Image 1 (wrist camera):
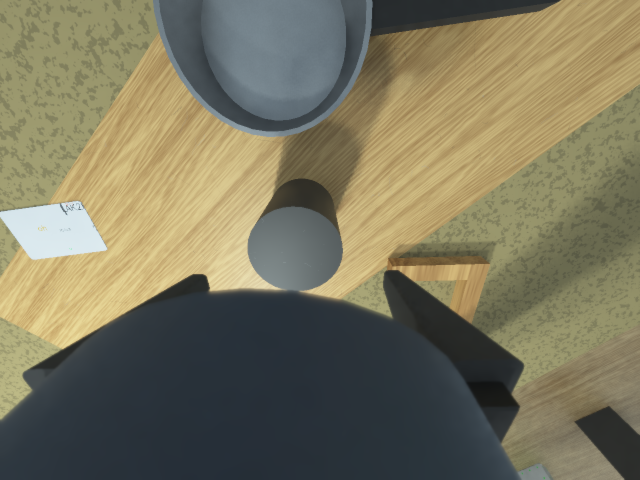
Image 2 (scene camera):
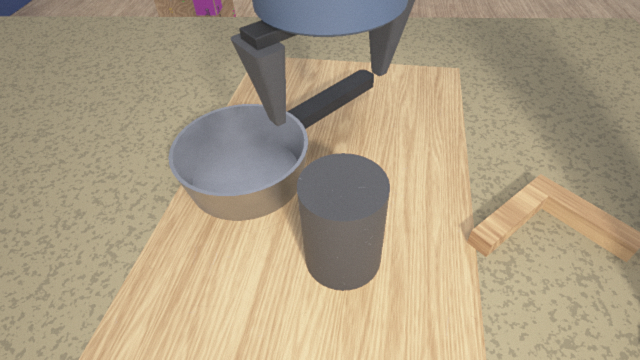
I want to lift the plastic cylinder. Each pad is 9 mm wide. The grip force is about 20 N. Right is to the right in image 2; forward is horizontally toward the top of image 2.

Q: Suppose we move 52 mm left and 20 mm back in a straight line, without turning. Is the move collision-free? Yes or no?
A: Yes
